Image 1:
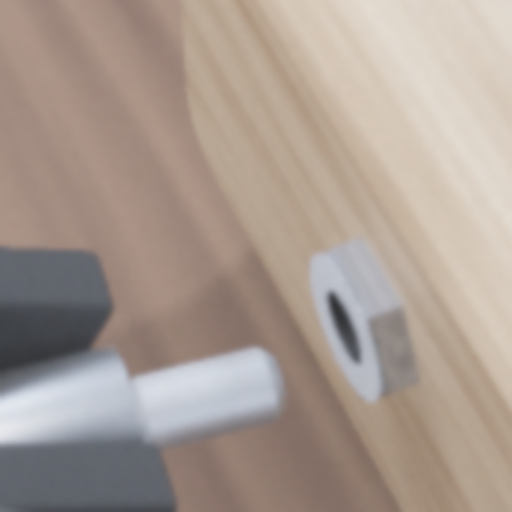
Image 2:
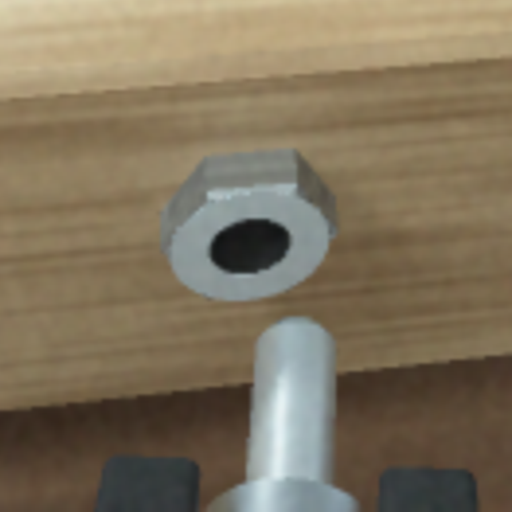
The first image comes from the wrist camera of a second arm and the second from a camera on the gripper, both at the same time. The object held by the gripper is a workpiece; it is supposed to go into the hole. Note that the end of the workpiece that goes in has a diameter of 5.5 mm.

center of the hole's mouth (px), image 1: (344, 327)
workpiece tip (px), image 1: (277, 381)
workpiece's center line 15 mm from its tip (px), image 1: (76, 432)
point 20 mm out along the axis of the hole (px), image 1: (94, 424)
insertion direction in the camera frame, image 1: [0.92, -0.33, 0.20]
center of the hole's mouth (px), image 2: (250, 246)
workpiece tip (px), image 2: (297, 335)
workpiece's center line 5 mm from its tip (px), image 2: (292, 420)
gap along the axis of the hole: 6.8 mm
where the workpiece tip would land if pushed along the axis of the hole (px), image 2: (290, 231)
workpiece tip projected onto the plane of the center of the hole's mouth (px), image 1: (362, 348)
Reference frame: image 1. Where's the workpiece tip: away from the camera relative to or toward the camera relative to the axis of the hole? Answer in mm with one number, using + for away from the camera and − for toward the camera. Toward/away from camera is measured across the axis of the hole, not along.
-2.5
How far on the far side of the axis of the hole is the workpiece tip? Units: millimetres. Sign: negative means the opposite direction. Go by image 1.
-2.5
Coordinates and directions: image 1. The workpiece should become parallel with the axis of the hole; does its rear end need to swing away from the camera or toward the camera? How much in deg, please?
toward, 3°
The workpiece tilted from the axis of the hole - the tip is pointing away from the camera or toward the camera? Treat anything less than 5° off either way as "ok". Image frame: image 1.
ok
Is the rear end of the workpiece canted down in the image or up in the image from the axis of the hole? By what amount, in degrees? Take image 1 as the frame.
up, 7°
